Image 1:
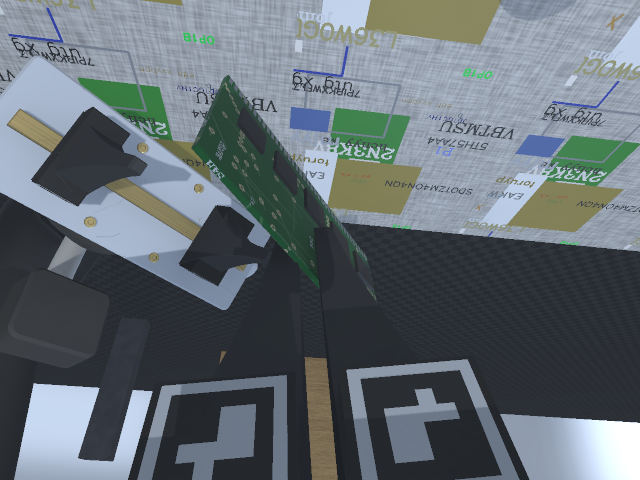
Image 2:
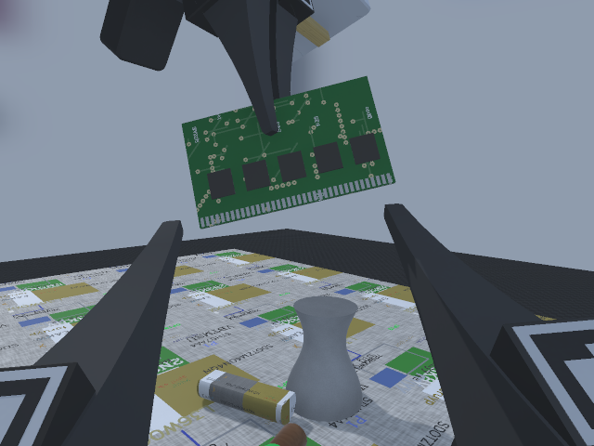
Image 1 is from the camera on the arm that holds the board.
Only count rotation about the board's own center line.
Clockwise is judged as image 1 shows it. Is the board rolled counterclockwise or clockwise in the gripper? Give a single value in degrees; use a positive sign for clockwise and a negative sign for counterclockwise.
-30
